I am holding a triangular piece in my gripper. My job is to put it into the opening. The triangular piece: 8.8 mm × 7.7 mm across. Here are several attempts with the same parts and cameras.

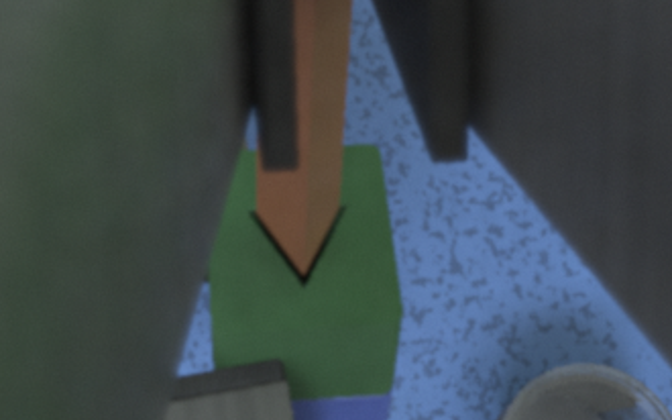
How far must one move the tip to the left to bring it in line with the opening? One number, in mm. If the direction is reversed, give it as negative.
0.0
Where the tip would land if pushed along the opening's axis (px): (299, 233)
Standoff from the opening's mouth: 0.1 mm

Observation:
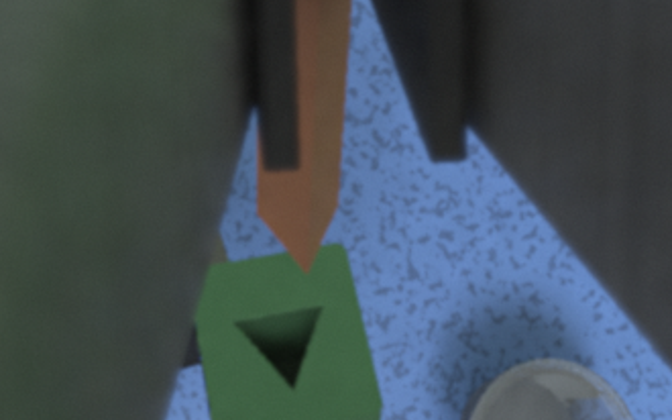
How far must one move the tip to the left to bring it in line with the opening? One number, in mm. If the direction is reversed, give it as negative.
2.2
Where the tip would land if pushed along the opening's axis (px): (301, 334)
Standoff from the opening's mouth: 25.6 mm

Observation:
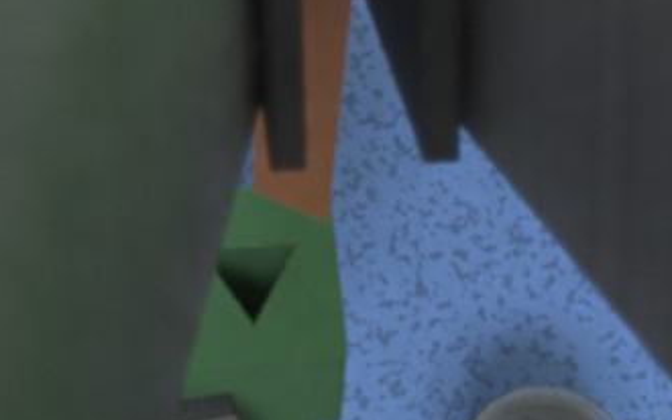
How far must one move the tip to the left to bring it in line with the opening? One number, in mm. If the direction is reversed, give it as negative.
5.3
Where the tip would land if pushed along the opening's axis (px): (298, 232)
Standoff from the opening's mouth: 8.9 mm

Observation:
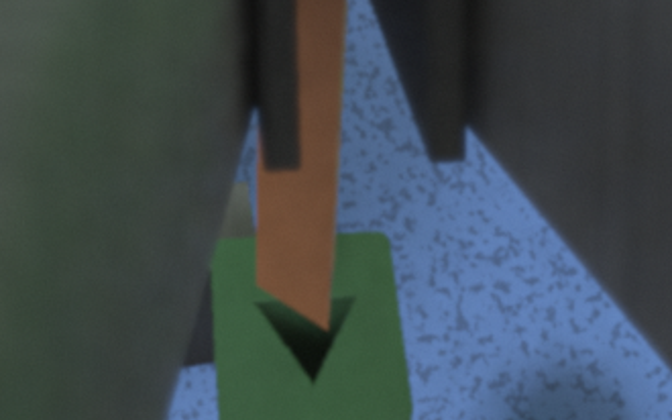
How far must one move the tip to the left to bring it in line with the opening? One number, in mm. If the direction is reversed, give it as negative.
-0.4
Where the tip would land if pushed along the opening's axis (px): (304, 323)
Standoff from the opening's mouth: 6.6 mm

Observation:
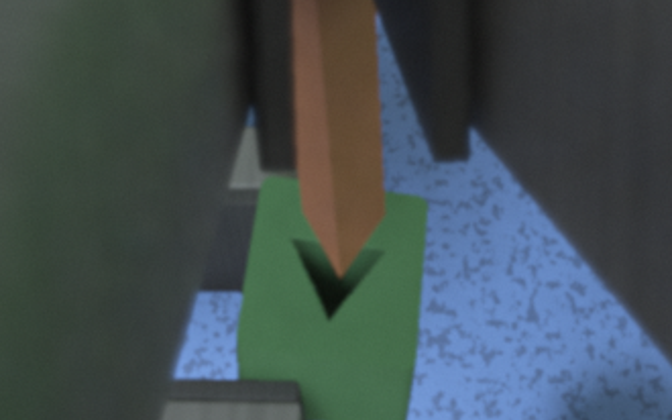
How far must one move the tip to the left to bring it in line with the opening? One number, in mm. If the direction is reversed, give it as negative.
0.6
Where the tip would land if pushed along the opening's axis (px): (338, 290)
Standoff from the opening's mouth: 11.8 mm

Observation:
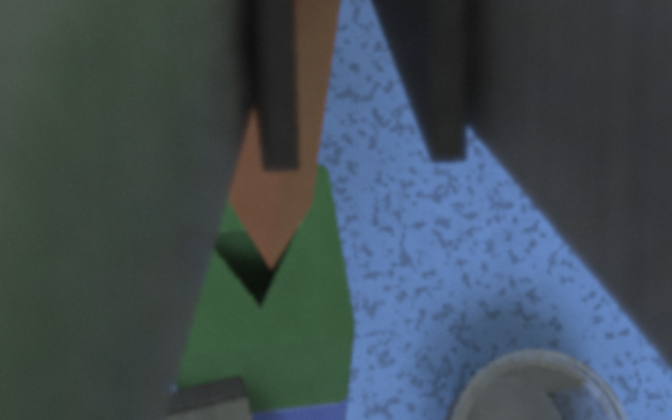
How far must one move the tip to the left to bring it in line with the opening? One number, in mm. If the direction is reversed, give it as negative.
1.8
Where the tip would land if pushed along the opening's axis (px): (270, 263)
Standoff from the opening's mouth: 7.9 mm

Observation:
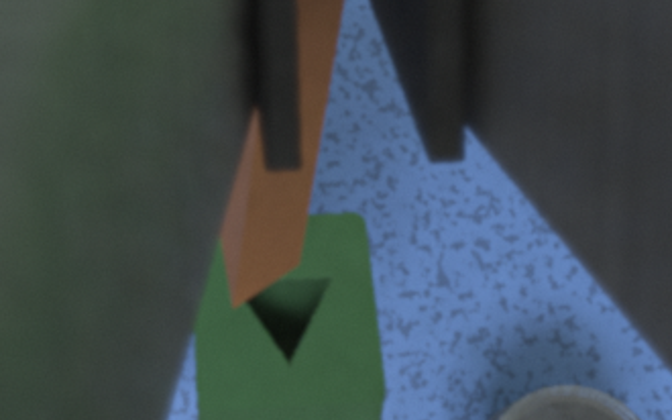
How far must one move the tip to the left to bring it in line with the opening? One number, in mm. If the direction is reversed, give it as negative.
-3.7
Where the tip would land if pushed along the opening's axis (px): (250, 307)
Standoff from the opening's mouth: 8.4 mm

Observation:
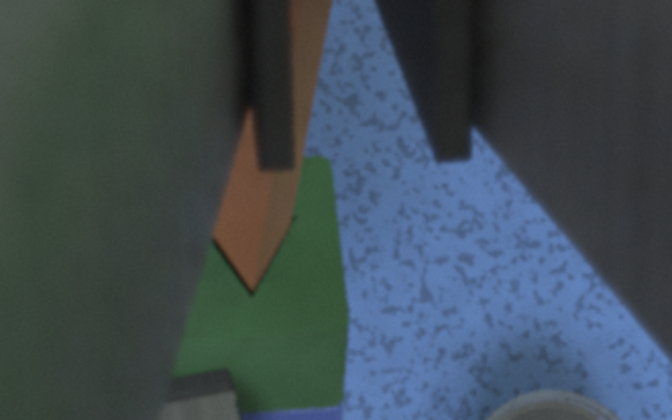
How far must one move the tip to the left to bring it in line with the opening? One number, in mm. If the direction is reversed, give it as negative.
0.1
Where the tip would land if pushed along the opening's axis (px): (249, 258)
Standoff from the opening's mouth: 1.8 mm
